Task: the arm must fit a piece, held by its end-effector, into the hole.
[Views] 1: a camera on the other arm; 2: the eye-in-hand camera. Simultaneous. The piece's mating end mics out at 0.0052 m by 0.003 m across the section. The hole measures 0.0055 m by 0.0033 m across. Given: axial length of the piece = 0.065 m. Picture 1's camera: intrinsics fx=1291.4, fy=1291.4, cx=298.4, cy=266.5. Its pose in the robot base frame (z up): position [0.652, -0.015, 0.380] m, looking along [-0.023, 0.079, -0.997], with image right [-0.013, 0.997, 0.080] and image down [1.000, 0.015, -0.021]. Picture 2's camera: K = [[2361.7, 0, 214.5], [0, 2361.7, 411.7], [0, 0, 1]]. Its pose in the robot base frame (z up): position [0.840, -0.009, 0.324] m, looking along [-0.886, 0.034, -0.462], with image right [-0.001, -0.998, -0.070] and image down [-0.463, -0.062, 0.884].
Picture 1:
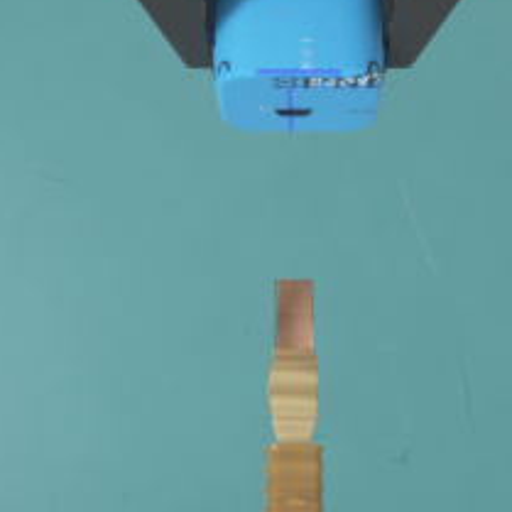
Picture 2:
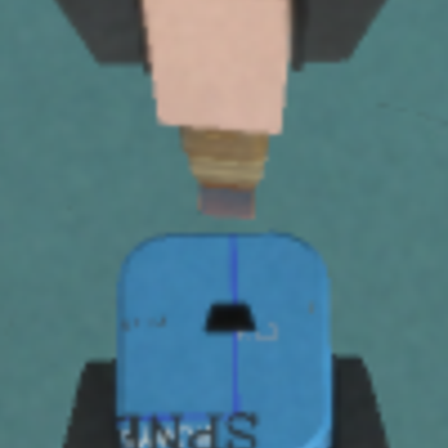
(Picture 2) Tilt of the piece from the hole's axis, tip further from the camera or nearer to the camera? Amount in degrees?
7° further
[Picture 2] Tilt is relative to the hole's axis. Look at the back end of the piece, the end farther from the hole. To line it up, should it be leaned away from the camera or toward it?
Away
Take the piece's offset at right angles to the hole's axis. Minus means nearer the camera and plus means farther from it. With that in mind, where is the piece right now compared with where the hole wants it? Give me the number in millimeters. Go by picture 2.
+3.0 mm
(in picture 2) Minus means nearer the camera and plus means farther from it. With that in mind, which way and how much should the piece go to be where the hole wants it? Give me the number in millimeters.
-3.0 mm
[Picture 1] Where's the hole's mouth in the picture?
(293, 112)
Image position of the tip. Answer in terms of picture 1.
(293, 282)
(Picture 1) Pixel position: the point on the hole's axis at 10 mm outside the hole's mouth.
(293, 182)
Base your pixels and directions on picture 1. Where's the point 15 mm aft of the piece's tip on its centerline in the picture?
(293, 389)
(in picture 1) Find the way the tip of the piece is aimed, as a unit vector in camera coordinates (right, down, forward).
[0.00, -0.95, 0.31]
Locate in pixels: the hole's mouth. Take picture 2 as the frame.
(230, 317)
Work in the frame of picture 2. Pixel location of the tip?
(228, 202)
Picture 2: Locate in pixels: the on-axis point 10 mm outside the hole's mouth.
(229, 282)
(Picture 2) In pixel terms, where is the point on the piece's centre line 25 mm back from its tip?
(225, 120)
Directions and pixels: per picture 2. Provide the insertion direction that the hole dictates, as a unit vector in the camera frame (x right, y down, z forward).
[0.01, 0.31, 0.95]
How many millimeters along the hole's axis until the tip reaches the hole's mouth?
23.4 mm
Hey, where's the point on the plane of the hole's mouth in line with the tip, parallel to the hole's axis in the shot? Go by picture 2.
(230, 291)
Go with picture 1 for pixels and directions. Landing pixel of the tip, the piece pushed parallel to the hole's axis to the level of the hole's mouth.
(293, 118)
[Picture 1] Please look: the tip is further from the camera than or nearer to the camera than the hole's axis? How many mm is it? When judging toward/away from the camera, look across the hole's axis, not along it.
3.0 mm further
